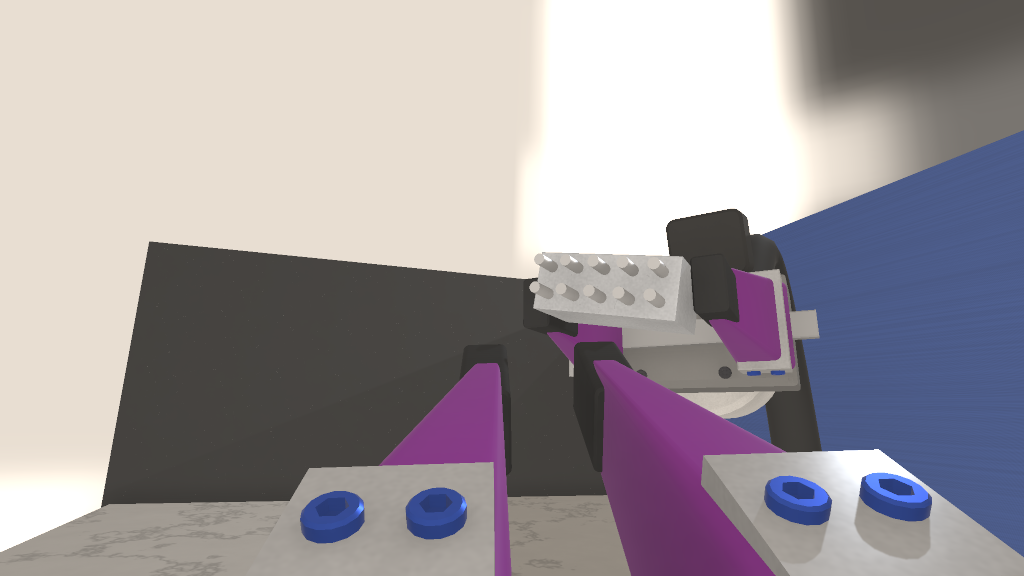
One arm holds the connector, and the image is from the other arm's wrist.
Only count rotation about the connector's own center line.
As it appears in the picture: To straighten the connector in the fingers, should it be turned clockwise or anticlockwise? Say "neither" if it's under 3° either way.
anticlockwise
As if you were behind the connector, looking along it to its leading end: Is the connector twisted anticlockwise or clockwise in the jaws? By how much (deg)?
anticlockwise, 10°
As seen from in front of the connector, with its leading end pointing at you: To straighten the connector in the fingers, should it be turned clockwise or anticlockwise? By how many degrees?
anticlockwise, 10°
